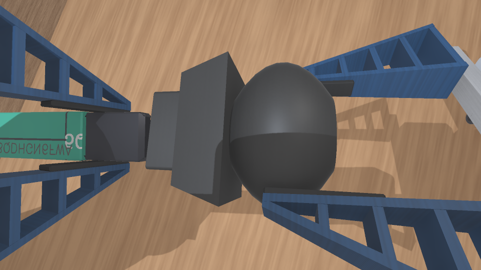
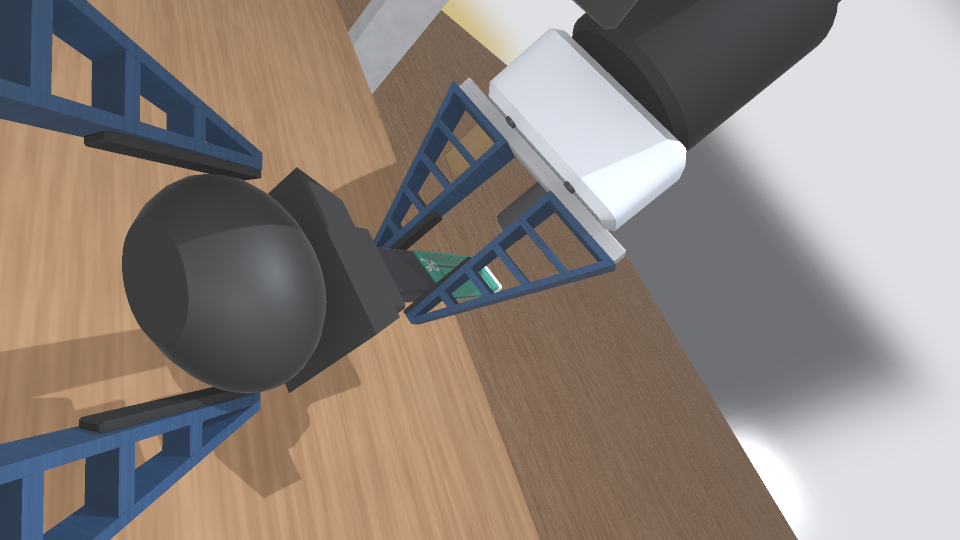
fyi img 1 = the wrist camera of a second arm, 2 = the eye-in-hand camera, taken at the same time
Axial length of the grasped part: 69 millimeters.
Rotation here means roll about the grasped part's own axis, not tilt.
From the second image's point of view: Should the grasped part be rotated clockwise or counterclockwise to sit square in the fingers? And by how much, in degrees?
clockwise, 31 degrees

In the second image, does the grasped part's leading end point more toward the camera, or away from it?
away

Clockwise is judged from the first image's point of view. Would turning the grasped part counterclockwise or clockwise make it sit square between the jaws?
clockwise

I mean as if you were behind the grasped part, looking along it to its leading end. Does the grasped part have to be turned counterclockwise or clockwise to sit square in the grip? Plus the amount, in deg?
clockwise, 31 degrees

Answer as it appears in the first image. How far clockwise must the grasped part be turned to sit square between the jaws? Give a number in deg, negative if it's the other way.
31
